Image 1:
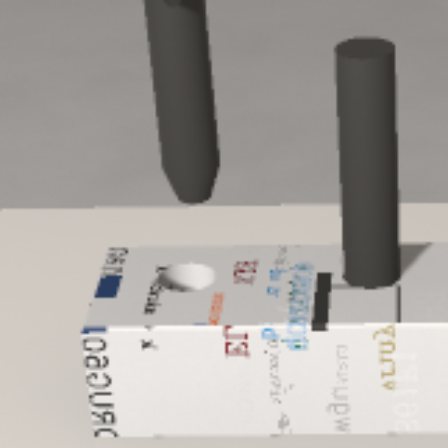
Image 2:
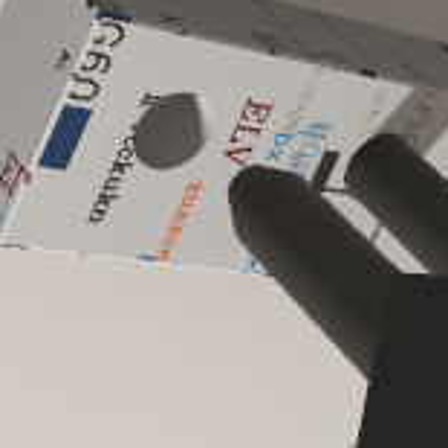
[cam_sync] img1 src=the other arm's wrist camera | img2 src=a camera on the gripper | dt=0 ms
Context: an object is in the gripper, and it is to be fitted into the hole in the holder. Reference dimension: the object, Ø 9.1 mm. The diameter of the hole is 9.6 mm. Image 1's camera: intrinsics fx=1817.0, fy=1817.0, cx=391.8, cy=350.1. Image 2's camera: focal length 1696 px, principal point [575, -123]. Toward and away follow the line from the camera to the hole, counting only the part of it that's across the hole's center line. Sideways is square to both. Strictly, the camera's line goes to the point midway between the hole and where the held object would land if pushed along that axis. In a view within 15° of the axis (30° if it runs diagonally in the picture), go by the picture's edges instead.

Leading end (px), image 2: [250, 187]
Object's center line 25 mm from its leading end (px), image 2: [369, 309]
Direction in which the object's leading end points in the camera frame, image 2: [-0.59, -0.33, 0.73]
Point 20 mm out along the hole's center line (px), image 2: [256, 223]

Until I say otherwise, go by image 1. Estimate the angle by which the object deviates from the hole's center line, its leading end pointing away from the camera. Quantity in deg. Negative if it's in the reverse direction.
-2

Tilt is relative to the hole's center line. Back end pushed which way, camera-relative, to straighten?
Toward the camera.
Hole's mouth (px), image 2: [173, 131]

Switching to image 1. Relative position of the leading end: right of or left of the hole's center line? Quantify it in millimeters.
Right, 2.4 mm
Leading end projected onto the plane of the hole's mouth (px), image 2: [194, 126]
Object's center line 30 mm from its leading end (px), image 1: [175, 13]
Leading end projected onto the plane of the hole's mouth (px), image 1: [201, 274]
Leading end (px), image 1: [194, 197]
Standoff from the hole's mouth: 13.7 mm
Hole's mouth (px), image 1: [186, 277]
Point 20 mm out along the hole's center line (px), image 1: [176, 163]
